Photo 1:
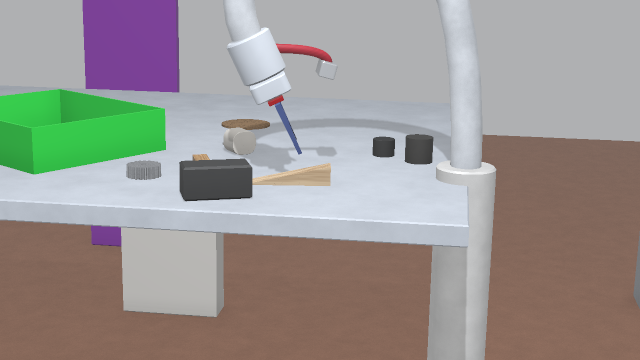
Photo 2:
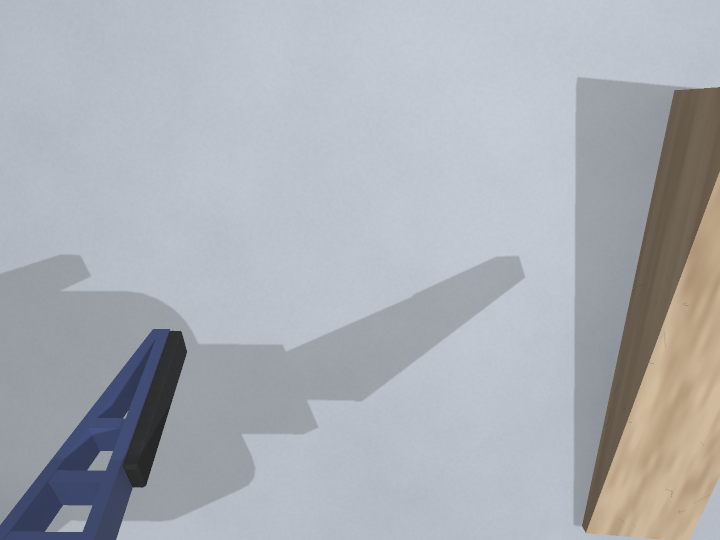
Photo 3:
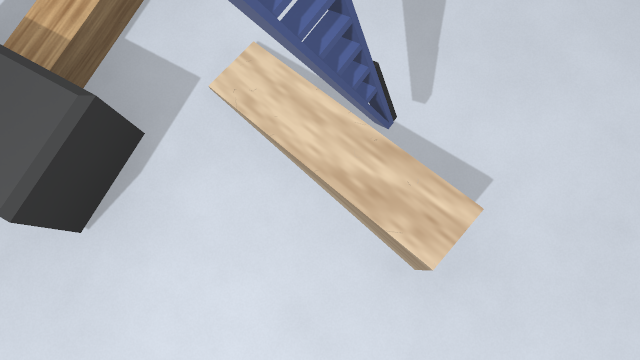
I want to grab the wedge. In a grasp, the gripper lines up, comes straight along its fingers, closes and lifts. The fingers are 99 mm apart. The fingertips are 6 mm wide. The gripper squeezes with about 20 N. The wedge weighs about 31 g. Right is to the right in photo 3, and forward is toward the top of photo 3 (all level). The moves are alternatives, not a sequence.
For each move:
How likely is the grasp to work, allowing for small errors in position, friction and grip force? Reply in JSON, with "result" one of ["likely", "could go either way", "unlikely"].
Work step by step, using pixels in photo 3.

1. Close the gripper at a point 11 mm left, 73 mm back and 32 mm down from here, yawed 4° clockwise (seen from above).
Open fingertips: (344, 325) and (504, 131)
Their height above the table: 10 mm
Way in: clear.
The fingers overlap it by 17 mm from their tips.
Width at the pads: 27 mm
Once gripped, the pads press on it head-on.
Weight: about 31 g
Center of mass: (360, 170)
The pads can hold that.
Answer: {"result": "likely"}

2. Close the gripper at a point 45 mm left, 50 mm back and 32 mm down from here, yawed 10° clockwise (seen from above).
Open fingertips: (245, 253) and (426, 85)
Their height above the table: 10 mm
Way in: clear.
The fingers overlap it by 9 mm from their tips.
Width at the pads: 28 mm
Once gripped, the pads press on it about 5° from head-on.
Weight: about 31 g
Center of mass: (360, 170)
The pads can hold that.
Answer: {"result": "likely"}

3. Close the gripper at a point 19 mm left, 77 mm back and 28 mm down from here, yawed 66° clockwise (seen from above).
Open fingertips: (283, 205) and (543, 265)
Their height above the table: 14 mm
Way in: clear.
The fingers overlap it by 16 mm from their tips.
They meet a corner or a slope.
That's too steep for friction to hold.
Answer: {"result": "unlikely"}

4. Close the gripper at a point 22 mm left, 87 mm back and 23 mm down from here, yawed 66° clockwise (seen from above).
Open fingertips: (271, 230) and (542, 293)
Their height above the table: 19 mm
Way in: clear.
The fingers overlap it by 12 mm from their tips.
They meet a corner or a slope.
That's too steep for friction to hold.
Answer: {"result": "unlikely"}

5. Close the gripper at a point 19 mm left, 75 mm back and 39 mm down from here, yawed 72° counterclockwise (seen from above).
Open fingertips: (333, 134) and (482, 339)
Their height above the table: 3 mm
Way in: a finger hits the wedge at (316, 136).
Answer: {"result": "unlikely"}
